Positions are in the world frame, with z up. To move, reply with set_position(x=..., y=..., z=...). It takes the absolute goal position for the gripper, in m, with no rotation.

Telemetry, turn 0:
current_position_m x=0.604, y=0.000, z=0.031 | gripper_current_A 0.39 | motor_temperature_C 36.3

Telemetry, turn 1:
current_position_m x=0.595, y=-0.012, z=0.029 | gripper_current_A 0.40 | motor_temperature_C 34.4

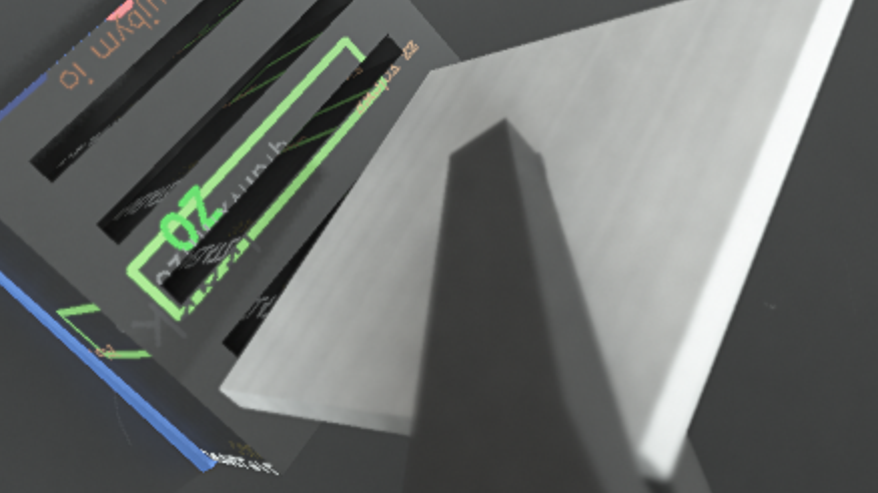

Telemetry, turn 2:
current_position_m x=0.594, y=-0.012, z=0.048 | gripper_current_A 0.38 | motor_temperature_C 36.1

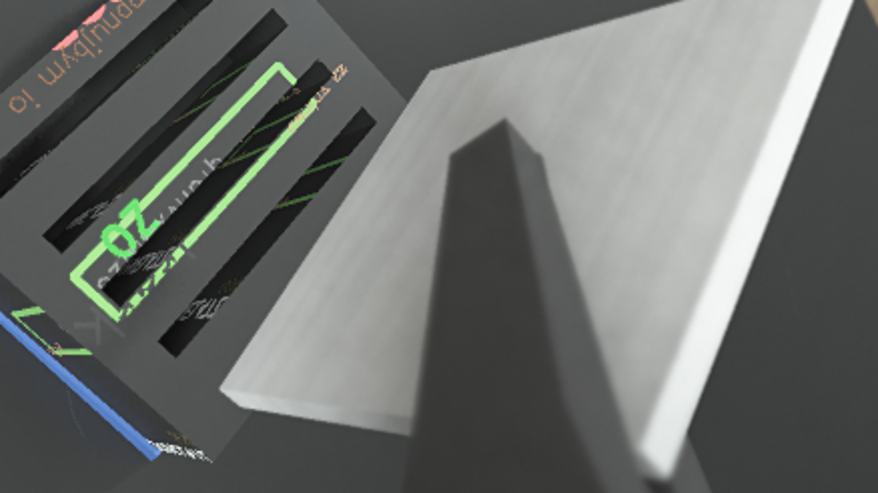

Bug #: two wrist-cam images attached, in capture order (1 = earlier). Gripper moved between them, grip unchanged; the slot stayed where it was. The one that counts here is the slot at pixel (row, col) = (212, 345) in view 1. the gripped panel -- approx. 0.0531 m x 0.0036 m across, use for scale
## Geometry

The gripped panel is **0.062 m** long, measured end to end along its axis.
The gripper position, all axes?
x=0.594, y=-0.012, z=0.048
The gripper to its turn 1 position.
set_position(x=0.595, y=-0.012, z=0.029)
